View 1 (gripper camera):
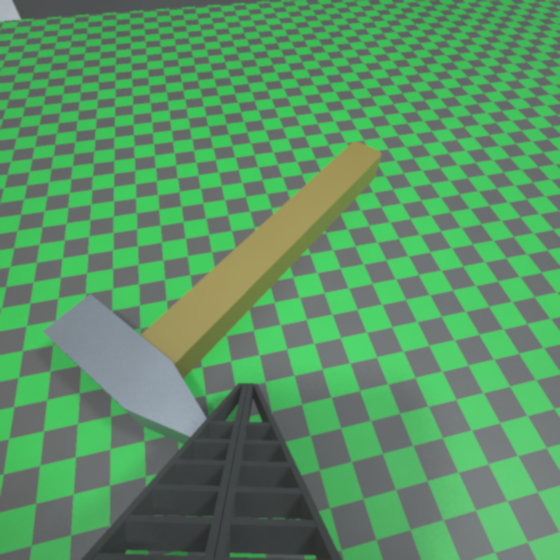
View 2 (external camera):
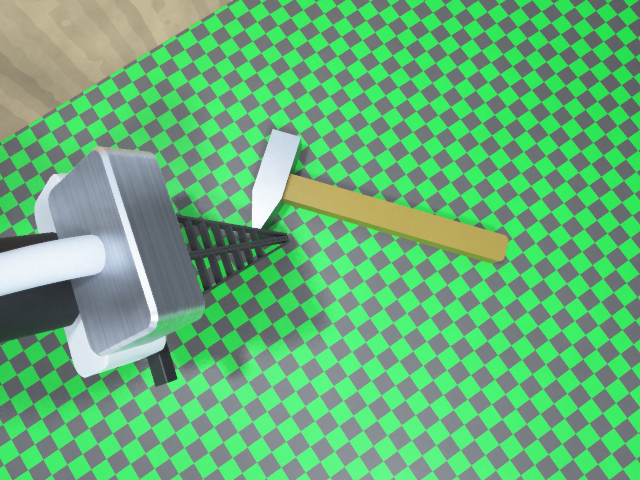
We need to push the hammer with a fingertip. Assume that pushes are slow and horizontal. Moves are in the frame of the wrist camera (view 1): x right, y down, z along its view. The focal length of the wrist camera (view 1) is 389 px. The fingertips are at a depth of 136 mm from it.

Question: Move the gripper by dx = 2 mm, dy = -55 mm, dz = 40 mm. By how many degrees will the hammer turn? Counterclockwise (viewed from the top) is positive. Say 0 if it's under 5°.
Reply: 13

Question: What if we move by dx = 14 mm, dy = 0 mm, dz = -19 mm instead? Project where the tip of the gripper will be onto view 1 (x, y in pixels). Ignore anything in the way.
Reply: (290, 408)
